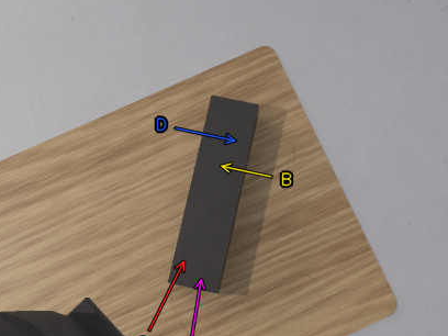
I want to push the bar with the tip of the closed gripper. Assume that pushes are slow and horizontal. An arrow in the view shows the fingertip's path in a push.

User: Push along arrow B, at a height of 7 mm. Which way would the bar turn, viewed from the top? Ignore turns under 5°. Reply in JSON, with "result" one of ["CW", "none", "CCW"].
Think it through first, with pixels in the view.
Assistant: The push goes from (271, 176) to (221, 166).
In the view, it goes mostly left.
The center of mass is at (215, 194).
The push's line passes above the center of mass.
Pushing left, above the center of mass, turns it counterclockwise.
Answer: {"result": "CCW"}
